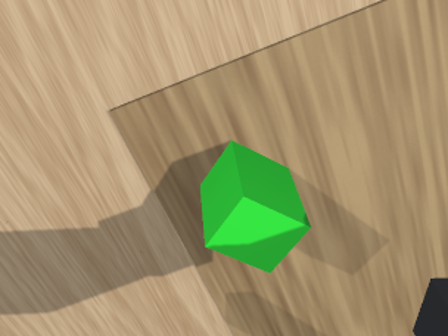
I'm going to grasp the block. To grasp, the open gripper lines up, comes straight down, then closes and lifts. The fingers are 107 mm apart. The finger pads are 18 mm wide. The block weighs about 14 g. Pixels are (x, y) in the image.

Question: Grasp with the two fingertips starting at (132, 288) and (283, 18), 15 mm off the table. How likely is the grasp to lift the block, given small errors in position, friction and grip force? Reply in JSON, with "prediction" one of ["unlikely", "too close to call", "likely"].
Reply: {"prediction": "too close to call"}
